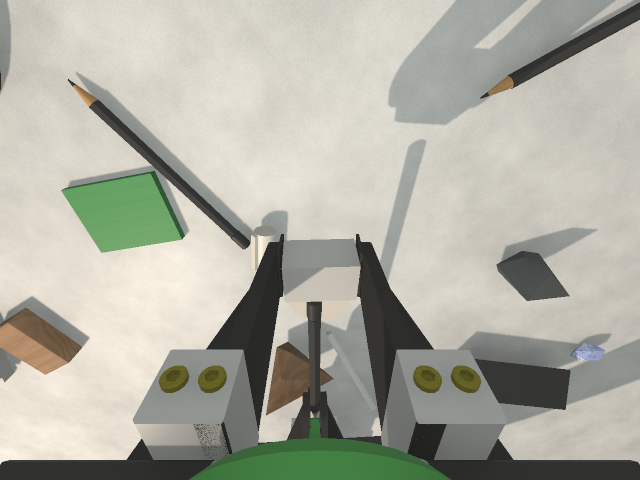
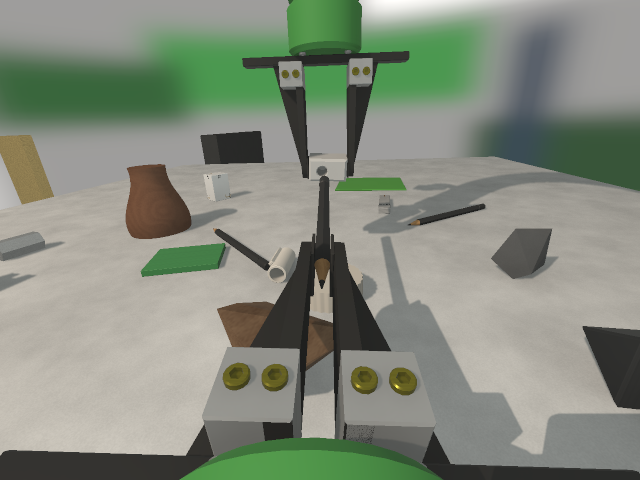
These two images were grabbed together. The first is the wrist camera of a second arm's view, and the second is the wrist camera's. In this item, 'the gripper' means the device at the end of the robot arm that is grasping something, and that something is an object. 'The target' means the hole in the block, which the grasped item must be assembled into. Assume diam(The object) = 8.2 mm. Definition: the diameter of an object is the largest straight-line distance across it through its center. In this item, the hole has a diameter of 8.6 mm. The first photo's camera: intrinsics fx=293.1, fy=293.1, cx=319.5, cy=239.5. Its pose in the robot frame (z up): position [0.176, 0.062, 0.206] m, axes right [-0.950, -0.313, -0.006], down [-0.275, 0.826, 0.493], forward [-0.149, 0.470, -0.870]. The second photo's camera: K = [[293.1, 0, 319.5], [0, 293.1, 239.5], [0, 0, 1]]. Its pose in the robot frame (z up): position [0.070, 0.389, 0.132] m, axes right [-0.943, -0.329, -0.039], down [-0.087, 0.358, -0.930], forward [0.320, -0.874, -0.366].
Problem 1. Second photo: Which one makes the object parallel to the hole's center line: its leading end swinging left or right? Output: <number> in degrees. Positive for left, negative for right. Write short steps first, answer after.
Leading end at (324, 180)
50 mm back along its center line: (323, 202)
If it were straight, that would be at (323, 202)
The difference has a component of 0.0 px left
At about 1.49 px/mm, that's 0.0 / 1.49 = 0.0 mm
Its rear end leans asin(0.0 / 50) = 0° that way
Answer: 0
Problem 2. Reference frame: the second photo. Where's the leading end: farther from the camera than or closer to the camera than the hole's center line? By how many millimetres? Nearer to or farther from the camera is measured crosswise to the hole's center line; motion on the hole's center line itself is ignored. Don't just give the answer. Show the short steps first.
The second photo: leading end at (324, 180), hole at (322, 171)
The first photo: leading end at (314, 298), hole at (310, 287)
Let g be the gap along the axis, d the offset away from the second photo's camera, and s the offset to the right in the second photo
s ≈ 2.1 mm
In the second photo it looks 6.7 mm out along the axis: 0.27 g + 0.96 d - 0.01 s = 6.7
In the first photo it looks 5.6 mm out along the axis: 0.69 g - 0.72 d - 0.02 s = 5.6
Solving: g = 12.0 mm, d = 3.6 mm
Answer: 3.6 mm farther
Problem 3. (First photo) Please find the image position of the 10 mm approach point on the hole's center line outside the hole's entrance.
(310, 301)
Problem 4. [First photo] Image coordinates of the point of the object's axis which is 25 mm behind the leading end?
(314, 328)
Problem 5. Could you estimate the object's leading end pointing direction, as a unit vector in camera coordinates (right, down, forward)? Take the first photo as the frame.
[0.01, -0.80, -0.60]
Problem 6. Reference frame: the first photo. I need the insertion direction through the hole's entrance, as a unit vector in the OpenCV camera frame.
[0.01, -0.80, -0.60]
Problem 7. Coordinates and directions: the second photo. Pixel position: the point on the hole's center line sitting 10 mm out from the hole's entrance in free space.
(322, 175)
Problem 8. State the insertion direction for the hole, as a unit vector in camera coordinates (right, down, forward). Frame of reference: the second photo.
[0.02, -0.48, 0.87]
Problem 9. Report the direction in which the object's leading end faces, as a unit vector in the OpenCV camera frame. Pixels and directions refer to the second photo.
[0.02, -0.48, 0.87]
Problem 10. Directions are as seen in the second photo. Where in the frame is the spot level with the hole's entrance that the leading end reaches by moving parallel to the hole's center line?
(324, 175)
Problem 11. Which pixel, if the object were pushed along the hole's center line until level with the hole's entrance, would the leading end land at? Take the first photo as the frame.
(313, 282)
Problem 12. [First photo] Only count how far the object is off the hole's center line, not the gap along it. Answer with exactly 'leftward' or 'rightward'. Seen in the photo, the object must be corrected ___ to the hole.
leftward
